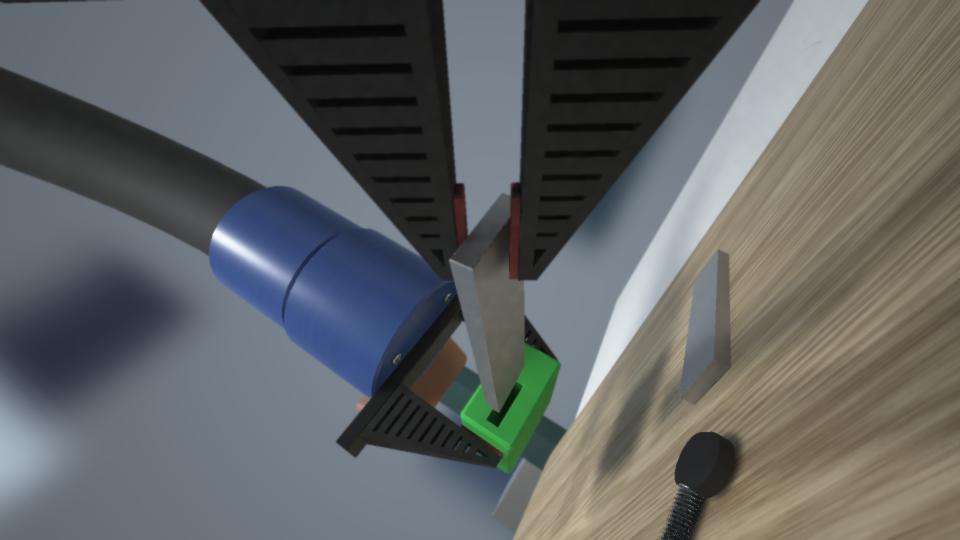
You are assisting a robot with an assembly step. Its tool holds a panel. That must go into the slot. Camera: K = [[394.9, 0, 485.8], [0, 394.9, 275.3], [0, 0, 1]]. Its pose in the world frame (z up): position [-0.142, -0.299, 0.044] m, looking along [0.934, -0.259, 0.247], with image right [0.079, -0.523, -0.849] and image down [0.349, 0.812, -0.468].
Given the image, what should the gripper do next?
Tilt the panel's back end 3° right, pivoting on its leading end. Roll it 2° clockwise, as seen from its back end. Then slide it straight in.
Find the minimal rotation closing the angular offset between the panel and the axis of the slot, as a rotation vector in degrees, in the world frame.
[1, -2, 3]
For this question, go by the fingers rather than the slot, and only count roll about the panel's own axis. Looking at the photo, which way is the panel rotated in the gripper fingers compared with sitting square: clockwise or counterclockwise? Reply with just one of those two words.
clockwise
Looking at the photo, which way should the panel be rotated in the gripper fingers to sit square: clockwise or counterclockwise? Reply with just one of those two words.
counterclockwise
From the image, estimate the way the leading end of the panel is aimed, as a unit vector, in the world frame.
[0.97, 0.21, -0.14]
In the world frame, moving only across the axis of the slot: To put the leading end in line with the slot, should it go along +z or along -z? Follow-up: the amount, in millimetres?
-z, 0.1 mm
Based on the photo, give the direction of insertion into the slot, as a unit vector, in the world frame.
[0.96, 0.27, -0.11]
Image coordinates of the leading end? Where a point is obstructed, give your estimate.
(506, 385)
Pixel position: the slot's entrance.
(505, 402)
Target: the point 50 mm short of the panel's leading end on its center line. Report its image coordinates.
(498, 314)
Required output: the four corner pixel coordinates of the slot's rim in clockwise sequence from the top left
(512, 378), (523, 385), (498, 427), (486, 419)
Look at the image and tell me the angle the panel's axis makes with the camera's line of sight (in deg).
20°
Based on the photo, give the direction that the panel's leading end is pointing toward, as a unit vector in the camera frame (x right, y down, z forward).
[0.08, 0.58, 0.81]
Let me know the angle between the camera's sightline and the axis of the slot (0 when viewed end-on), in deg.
19°
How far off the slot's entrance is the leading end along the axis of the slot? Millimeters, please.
16.4 mm
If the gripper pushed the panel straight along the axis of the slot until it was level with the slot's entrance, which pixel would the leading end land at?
(505, 402)
